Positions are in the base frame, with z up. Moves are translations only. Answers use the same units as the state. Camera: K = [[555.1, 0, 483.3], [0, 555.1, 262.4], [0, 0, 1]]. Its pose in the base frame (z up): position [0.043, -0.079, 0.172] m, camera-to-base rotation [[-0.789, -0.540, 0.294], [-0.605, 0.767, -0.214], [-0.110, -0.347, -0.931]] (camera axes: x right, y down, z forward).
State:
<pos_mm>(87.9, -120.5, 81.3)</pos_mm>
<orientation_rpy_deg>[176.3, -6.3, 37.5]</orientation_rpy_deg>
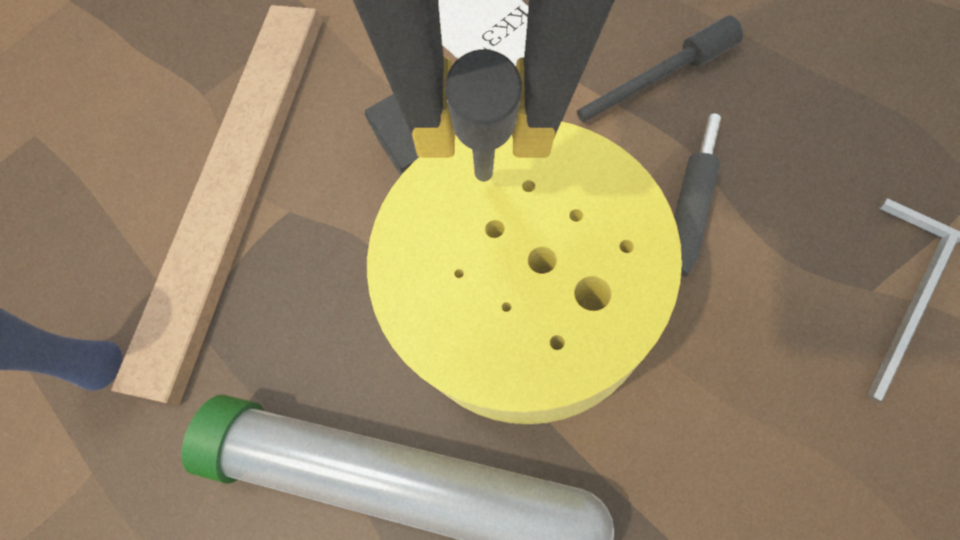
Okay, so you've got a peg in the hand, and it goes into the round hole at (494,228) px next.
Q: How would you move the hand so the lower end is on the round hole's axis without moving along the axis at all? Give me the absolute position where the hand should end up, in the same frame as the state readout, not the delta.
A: (78.7, -111.8, 81.3)
